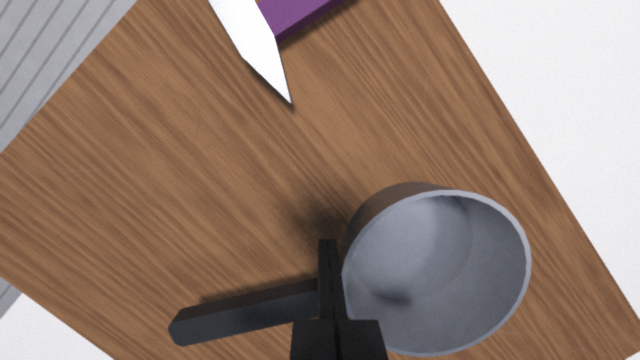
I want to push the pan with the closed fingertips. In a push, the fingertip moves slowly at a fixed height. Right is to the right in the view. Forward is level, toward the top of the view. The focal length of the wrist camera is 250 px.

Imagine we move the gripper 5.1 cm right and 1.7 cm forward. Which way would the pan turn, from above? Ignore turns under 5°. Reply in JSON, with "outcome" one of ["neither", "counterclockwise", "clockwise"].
{"outcome": "clockwise"}

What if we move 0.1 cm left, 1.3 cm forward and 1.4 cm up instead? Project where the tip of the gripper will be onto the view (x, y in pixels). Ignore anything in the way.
[327, 245]

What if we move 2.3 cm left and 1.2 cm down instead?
[294, 244]

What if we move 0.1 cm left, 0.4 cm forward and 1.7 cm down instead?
[324, 235]

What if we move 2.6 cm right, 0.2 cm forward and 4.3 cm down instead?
[355, 223]

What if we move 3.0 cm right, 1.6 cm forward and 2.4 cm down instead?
[364, 217]

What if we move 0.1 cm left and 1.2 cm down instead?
[325, 244]
